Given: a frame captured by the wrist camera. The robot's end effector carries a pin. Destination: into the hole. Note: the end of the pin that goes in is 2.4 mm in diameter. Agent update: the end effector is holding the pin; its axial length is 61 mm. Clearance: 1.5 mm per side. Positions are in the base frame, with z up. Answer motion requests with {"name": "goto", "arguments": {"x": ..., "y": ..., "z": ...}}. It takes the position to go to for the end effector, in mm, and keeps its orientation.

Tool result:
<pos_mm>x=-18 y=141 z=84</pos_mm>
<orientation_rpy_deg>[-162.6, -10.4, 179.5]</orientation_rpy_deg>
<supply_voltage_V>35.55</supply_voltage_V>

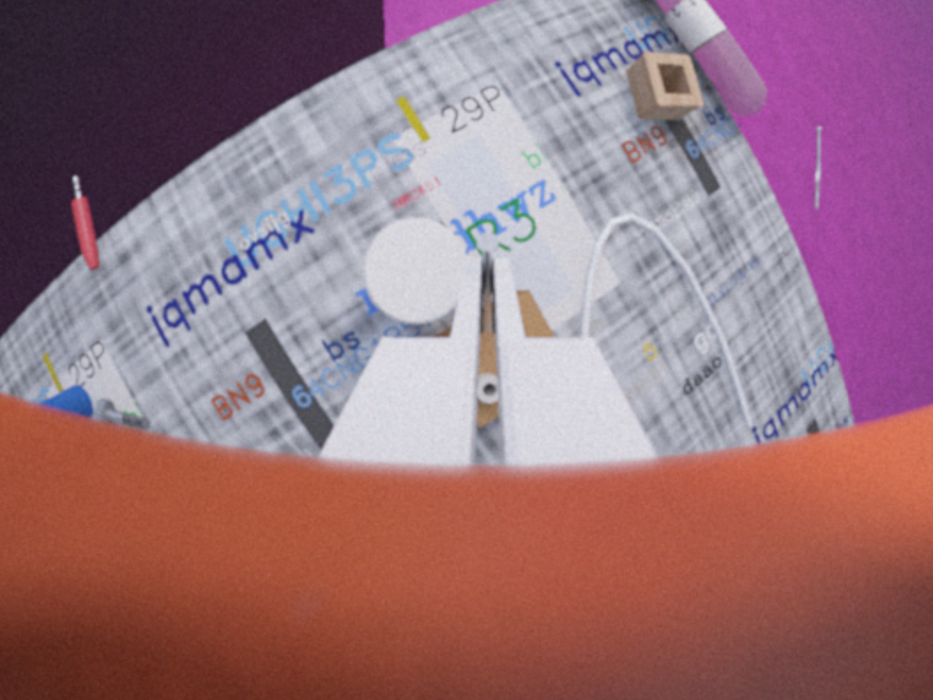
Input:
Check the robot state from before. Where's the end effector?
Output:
x=-18 y=141 z=84
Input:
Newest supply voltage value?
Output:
35.55 V
